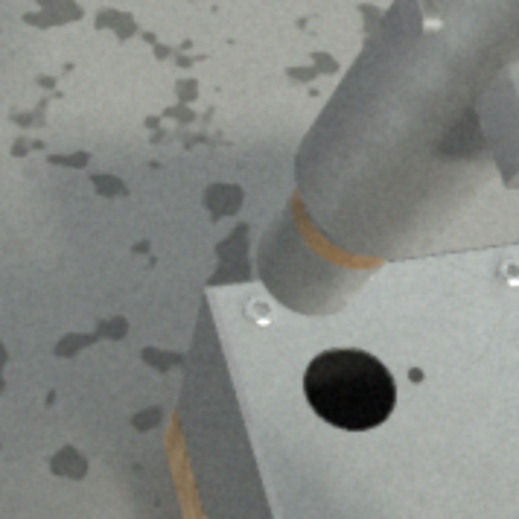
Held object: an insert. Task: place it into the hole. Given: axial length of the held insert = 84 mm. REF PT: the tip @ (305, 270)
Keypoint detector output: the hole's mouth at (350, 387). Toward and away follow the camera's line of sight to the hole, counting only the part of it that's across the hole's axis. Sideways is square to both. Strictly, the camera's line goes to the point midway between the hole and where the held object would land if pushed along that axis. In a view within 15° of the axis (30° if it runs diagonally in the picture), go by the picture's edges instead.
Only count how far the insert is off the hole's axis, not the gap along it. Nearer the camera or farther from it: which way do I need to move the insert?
Farther from it.
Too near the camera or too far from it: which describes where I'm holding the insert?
Too near the camera.
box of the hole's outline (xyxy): [306, 348, 394, 428]
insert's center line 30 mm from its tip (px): (462, 71)
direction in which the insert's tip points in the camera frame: [-0.38, 0.46, 0.80]
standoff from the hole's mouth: 28.5 mm
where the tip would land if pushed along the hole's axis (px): (256, 408)
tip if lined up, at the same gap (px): (418, 249)
